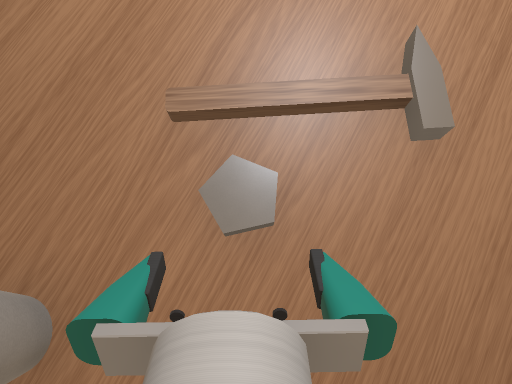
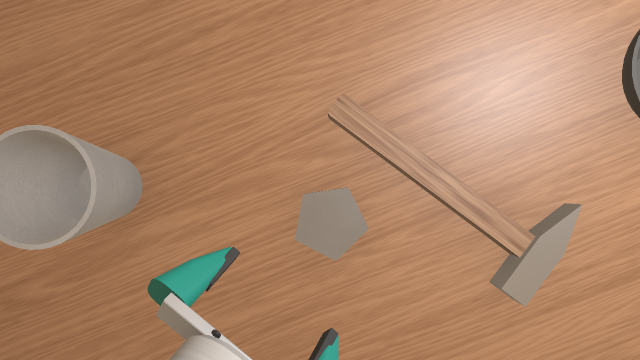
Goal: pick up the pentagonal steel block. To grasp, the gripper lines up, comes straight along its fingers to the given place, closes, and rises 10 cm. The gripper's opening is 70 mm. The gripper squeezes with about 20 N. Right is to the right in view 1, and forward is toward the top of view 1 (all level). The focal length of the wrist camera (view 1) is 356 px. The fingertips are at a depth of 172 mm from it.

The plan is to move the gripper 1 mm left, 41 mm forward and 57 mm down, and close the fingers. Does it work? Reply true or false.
false
